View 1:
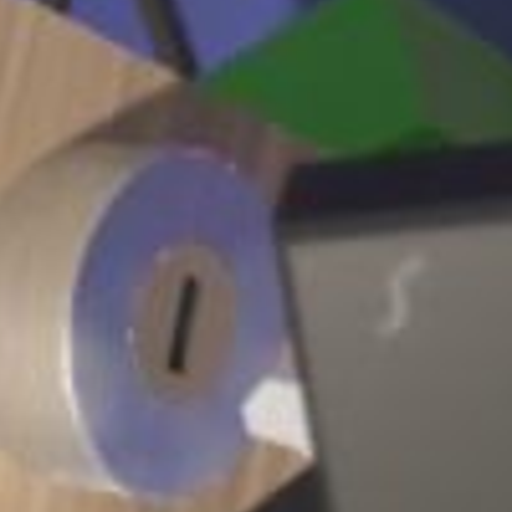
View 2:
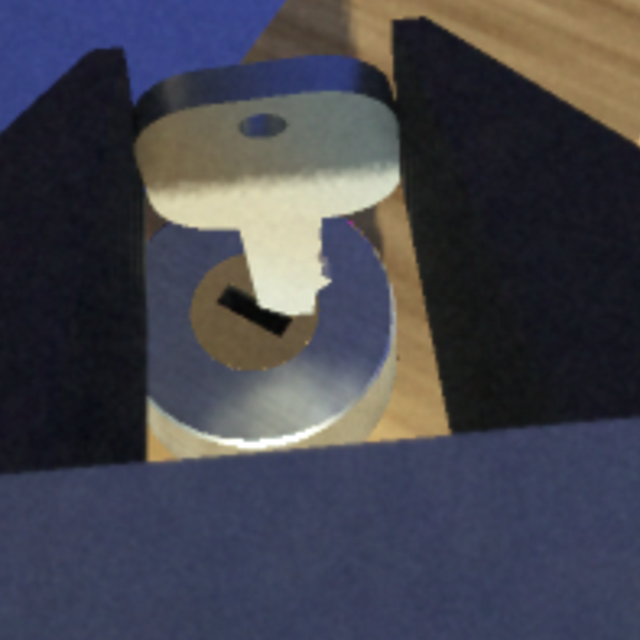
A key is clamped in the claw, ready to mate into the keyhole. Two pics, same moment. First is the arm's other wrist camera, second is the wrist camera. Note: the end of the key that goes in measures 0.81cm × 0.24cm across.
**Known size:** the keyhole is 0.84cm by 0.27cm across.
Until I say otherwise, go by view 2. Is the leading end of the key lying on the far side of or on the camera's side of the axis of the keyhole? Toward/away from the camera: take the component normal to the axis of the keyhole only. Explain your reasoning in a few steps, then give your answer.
View 2: tip at (300, 302), keyhole at (254, 310)
View 1: tip at (254, 414), keyhole at (185, 324)
Let g be the gap along the axis, d the offset away from view 2's camera, and s the offset to the right in view 2
s ≈ 4.9 mm
In view 2 it looks -0.1 mm out along the axis: 0.44 g + 0.9 d - 0.03 s = -0.1
In view 1 it looks 6.6 mm out along the axis: 0.78 g + 0.53 d + 0.34 s = 6.6
Solving: g = 9.4 mm, d = -4.6 mm
So: Camera's side
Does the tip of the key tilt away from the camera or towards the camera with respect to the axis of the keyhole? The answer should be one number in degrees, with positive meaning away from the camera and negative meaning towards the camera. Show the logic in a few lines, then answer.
Tip at (300, 302)
30 mm back along its center line: (271, 162)
If it were straight, that would be at (279, 150)
The difference has a component of 10.1 px towards the camera
At about 9.83 px/mm, that's 10.1 / 9.83 = 1.0 mm
Its back end leans asin(1.0 / 30) = 2° that way, so its tip points away from the camera
So: 2
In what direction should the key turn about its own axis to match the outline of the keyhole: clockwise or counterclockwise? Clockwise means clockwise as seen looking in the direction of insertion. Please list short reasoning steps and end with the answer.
Across its tip, its midline runs from (288, 304) to (312, 301)
Matched to the keyhole, that would run from (290, 297) to (310, 308)
So it's rolled about 37° counterclockwise
So: Clockwise
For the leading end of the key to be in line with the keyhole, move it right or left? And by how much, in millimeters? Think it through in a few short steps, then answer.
Tip at (300, 302), keyhole at (254, 310)
Gap along the axis ≈ 9.5 mm
Pushed straight in, it lands at (305, 342)
Its miss has a component of 45.4 px right
Scale that way ≈ 9.25 px/mm
Offset = 45.4 / 9.25 = 4.9 mm
So: Left, 4.9 mm
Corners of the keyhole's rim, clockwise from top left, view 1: (185, 273), (204, 280), (185, 375), (165, 369)
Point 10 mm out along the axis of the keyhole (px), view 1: (277, 335)
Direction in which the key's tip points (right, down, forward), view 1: [-0.86, -0.09, 0.50]
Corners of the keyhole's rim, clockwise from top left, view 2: (229, 282), (294, 318), (280, 338), (215, 302)
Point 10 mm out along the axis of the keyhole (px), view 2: (246, 268)
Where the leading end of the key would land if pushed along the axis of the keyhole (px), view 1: (167, 400)
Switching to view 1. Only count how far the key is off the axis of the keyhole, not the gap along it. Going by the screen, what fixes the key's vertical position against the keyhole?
Bring it higher
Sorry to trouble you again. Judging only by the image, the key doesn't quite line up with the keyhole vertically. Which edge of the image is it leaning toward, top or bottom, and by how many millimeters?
Bottom, 6.7 mm
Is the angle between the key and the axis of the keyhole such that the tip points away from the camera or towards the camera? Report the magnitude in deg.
Away, 3°
